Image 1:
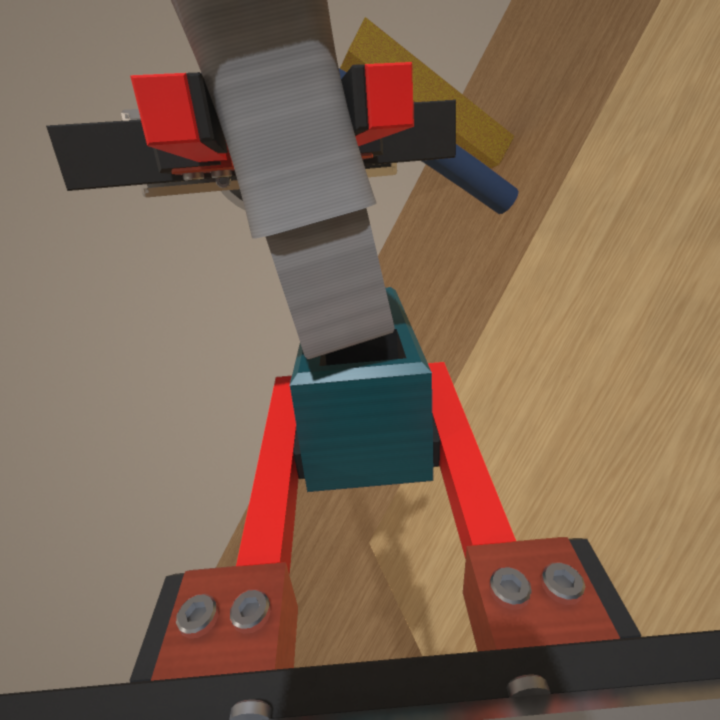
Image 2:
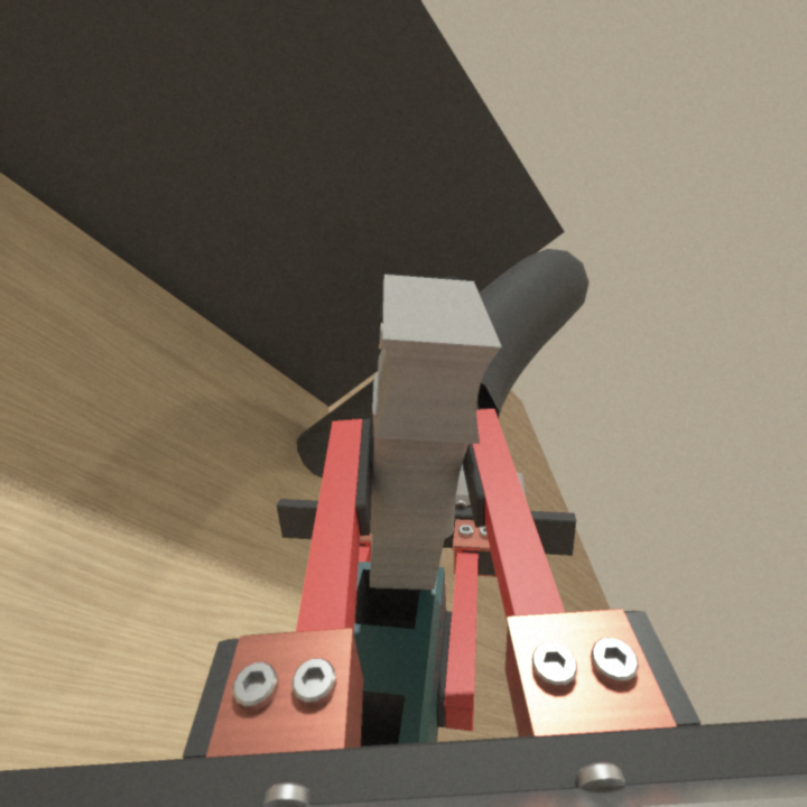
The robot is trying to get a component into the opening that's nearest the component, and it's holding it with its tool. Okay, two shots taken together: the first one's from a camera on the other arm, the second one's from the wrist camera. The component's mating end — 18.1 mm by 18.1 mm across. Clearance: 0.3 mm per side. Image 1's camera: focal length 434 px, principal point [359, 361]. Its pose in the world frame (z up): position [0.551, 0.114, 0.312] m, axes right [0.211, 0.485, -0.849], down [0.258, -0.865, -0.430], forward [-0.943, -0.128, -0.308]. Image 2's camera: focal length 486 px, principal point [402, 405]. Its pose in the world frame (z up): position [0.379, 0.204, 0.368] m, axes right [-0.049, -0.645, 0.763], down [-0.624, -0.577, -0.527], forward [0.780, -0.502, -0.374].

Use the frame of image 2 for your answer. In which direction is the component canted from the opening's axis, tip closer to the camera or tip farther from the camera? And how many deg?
3° farther
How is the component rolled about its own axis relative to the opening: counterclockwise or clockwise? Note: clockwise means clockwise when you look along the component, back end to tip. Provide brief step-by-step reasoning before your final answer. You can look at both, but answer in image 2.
Across its tip, its midline runs from [372, 562] to [430, 564]
Matched to the opening, that would run from [372, 557] to [430, 568]
So it's rolled about 10° counterclockwise
Answer: Counterclockwise
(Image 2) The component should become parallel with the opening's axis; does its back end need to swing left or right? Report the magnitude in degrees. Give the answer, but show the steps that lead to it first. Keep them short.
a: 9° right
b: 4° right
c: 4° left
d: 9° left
Tip at [401, 563]
50 mm back along its center line: [419, 425]
If it were straight, that would be at [385, 421]
The difference has a component of 32.7 px right
At about 4.16 px/mm, that's 32.7 / 4.16 = 7.9 mm
Its back end leans asin(7.9 / 50) = 9° that way, so its tip points left
Answer: d
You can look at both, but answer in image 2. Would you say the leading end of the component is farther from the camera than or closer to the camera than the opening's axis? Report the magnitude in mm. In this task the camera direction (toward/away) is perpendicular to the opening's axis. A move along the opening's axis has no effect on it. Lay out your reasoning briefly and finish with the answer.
Image 2: tip at [401, 563], opening at [386, 597]
Image 1: tip at [343, 333], opening at [361, 345]
Let g be the gap along the axis, d the offset away from image 2's camera, and s the offset to the right in image 2
s ≈ 5.4 mm
In image 2 it looks 8.5 mm out along the axis: 0.61 g + 0.79 d - 0.02 s = 8.5
In image 1 it looks 3.0 mm out along the axis: 0.93 g - 0.36 d - 0.1 s = 3.0
Solving: g = 6.2 mm, d = 6.1 mm
Answer: 6.1 mm farther
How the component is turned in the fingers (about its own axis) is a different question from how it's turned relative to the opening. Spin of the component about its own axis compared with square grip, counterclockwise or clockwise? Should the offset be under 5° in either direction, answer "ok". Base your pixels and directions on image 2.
ok
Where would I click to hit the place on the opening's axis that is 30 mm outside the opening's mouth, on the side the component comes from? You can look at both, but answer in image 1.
[349, 210]
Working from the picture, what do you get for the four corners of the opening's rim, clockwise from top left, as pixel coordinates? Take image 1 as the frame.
[322, 335], [396, 328], [406, 358], [319, 366]
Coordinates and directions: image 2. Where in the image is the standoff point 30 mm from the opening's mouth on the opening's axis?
[376, 521]
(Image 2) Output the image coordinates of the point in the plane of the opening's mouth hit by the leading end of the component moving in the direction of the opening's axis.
[402, 577]
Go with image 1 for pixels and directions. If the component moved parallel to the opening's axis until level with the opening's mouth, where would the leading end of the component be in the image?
[346, 359]
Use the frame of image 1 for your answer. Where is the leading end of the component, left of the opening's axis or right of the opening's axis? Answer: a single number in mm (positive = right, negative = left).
-3.7
